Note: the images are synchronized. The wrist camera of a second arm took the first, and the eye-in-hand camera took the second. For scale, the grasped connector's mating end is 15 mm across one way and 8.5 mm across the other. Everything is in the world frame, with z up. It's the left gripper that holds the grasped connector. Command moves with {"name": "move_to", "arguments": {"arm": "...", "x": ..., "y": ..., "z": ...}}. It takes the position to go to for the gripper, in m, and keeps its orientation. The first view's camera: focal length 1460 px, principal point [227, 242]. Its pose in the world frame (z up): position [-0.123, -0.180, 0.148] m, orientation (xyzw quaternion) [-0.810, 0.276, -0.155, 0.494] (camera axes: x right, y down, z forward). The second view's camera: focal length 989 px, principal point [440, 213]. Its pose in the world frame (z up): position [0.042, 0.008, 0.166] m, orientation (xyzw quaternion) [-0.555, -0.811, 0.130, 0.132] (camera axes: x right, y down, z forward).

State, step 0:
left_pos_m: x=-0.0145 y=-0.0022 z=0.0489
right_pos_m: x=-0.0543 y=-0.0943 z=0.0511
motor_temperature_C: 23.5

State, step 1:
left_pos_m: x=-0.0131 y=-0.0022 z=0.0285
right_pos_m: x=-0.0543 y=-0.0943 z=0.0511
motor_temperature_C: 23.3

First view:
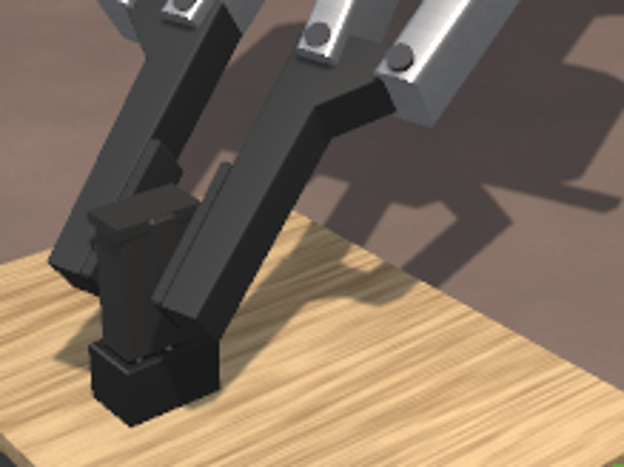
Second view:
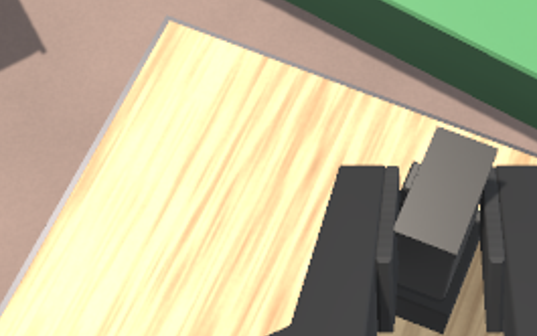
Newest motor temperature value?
23.3 C
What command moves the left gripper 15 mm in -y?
{"name": "move_to", "arguments": {"arm": "left", "x": -0.0131, "y": -0.0172, "z": 0.0285}}
